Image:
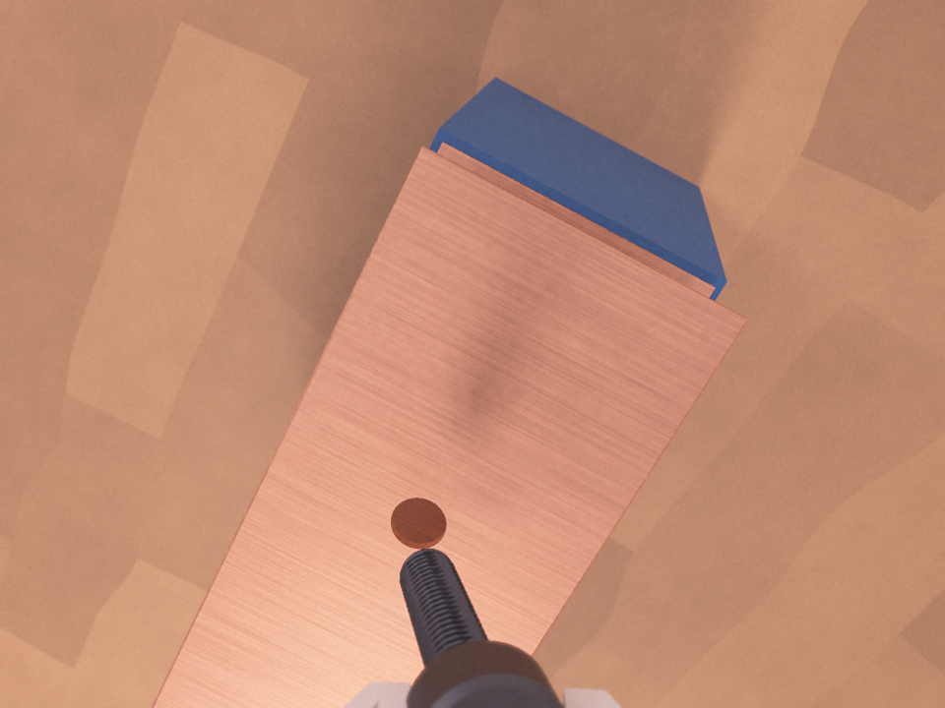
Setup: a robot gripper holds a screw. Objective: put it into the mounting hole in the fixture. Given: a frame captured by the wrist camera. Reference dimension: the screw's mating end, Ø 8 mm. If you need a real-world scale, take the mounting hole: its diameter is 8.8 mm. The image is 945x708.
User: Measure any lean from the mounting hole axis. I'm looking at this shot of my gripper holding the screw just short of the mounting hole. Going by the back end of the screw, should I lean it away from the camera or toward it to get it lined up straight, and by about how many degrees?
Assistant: Away from the camera, 11.3°
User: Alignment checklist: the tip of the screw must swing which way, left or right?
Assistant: right
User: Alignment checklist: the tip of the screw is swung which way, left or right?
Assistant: left
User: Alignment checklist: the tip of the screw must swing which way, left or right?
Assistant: right
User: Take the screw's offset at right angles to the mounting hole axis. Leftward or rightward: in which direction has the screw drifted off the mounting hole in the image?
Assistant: Rightward
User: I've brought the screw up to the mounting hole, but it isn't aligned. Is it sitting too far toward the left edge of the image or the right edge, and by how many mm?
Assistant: The right edge, 3.2 mm
